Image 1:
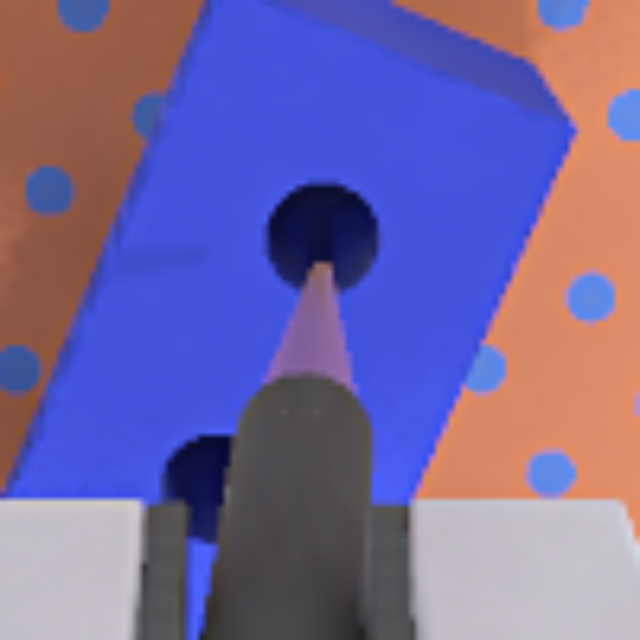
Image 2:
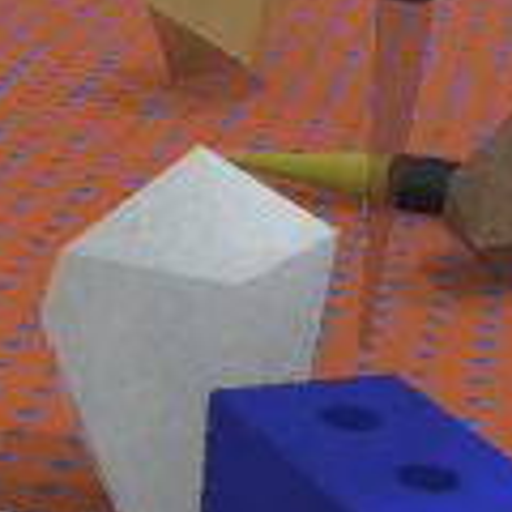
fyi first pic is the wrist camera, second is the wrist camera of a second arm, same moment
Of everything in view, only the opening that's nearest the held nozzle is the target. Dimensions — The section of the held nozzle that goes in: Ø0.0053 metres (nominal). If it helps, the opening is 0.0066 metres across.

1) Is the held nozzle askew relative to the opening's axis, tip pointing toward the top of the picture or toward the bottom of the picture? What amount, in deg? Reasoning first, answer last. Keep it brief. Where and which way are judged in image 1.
Tip at (321, 270)
50 mm back along its center line: (295, 528)
If it were straight, that would be at (336, 467)
The difference has a component of 61.4 px toward the bottom of the picture
At about 23.61 px/mm, that's 61.4 / 23.61 = 2.6 mm
Its rear end leans asin(2.6 / 50) = 3° that way, so its tip points toward the top of the picture
Answer: 3 degrees up
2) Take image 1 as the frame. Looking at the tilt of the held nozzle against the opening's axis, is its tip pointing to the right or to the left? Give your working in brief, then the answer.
Tip at (321, 270)
50 mm back along its center line: (295, 528)
If it were straight, that would be at (336, 467)
The difference has a component of 40.9 px to the left
At about 24.19 px/mm, that's 40.9 / 24.19 = 1.7 mm
Its rear end leans asin(1.7 / 50) = 2° that way, so its tip points to the right
Answer: Right
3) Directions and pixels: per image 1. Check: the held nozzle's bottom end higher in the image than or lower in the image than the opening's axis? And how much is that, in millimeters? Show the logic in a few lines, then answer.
Tip at (321, 270), opening at (322, 239)
Gap along the axis ≈ 7.9 mm
Pushed straight in, it lands at (319, 248)
Its miss has a component of 8.8 px toward the bottom of the picture
Scale that way ≈ 17.43 px/mm
Offset = 8.8 / 17.43 = 0.5 mm
Answer: 0.5 mm lower
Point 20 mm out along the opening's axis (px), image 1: (327, 299)
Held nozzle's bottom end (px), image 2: (363, 346)
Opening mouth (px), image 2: (352, 418)
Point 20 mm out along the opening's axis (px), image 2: (372, 225)
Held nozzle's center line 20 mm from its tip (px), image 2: (387, 151)
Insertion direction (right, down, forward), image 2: [-0.06, 0.90, 0.44]
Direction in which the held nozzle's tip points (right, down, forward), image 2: [-0.08, 0.87, 0.49]
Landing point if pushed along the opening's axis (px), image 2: (355, 420)
